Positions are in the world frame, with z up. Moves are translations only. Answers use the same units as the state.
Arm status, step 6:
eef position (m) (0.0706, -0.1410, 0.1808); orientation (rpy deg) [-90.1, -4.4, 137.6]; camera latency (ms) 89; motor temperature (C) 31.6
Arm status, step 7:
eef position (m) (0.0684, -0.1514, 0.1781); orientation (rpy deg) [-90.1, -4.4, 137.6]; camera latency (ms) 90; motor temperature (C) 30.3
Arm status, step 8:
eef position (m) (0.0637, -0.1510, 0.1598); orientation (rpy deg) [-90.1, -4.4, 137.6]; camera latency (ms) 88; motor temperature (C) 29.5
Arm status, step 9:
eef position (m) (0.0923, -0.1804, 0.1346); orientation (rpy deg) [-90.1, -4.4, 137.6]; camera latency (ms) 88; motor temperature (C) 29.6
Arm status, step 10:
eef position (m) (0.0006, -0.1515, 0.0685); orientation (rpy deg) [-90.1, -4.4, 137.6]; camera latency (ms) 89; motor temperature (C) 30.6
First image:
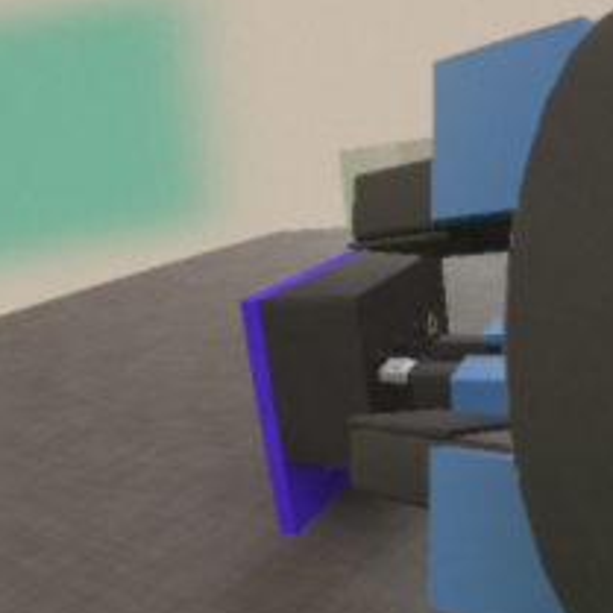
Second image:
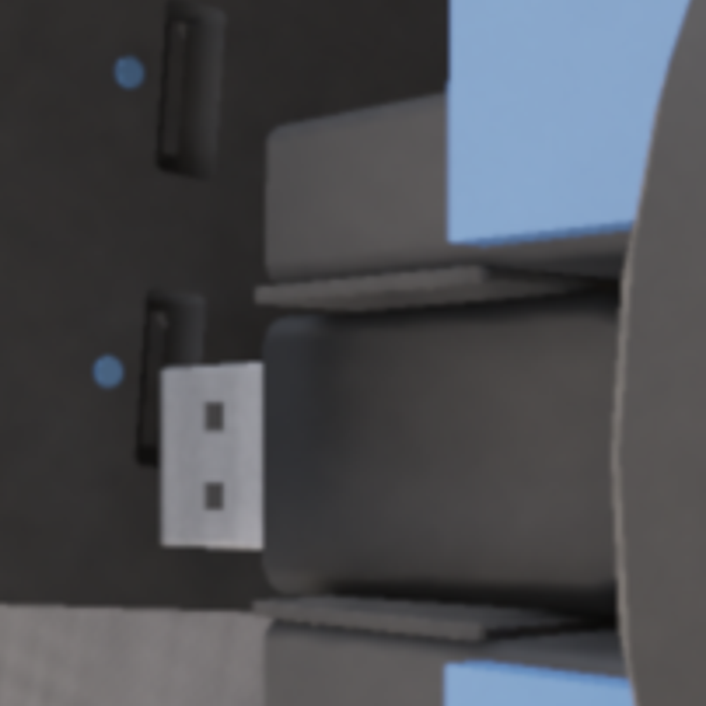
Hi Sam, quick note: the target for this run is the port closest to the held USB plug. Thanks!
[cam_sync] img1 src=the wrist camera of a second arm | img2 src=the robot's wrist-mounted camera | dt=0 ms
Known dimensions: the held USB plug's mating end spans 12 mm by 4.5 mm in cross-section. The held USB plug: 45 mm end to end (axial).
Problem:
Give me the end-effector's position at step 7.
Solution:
(0.0684, -0.1514, 0.1781)
